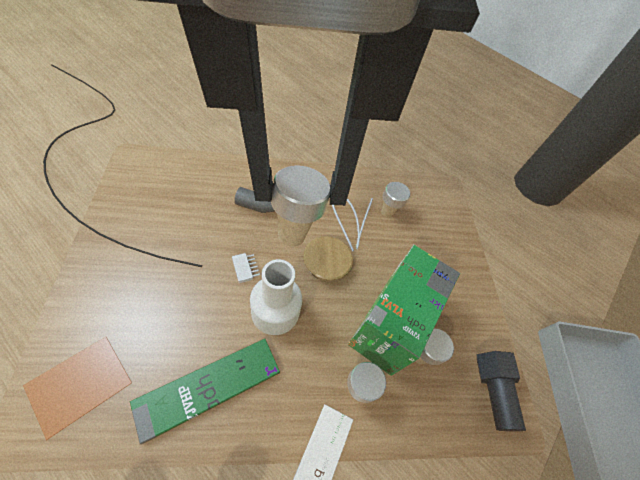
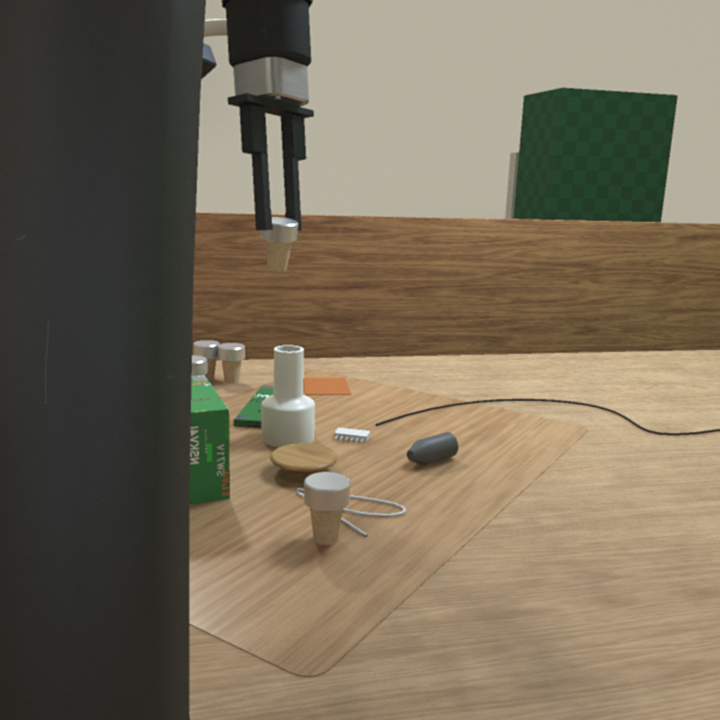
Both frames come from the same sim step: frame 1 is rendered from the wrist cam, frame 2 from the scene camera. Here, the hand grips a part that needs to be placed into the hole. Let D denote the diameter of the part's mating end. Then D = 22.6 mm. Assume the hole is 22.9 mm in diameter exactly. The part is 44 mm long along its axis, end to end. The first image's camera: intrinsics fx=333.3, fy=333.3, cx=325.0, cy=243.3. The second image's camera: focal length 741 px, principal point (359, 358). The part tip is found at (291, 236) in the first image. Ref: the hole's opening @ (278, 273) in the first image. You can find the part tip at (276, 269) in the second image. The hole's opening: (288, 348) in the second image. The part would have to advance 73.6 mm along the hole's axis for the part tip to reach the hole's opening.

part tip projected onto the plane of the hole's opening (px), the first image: (285, 285)

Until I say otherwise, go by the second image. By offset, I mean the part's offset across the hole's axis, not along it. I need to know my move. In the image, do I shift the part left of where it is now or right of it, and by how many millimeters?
Right of it, 11.6 mm

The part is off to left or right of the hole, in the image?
Left
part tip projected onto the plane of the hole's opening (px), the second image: (276, 348)

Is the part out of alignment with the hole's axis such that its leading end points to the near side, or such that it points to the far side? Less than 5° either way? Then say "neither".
far side

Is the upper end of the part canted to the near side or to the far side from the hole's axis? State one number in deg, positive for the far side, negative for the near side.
-8
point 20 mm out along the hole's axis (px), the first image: (279, 262)
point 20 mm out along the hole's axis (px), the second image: (289, 327)
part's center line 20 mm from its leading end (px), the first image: (296, 214)

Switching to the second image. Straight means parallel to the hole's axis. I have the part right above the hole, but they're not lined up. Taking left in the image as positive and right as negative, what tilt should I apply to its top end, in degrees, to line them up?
4°

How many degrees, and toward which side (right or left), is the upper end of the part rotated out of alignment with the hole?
4° to the right
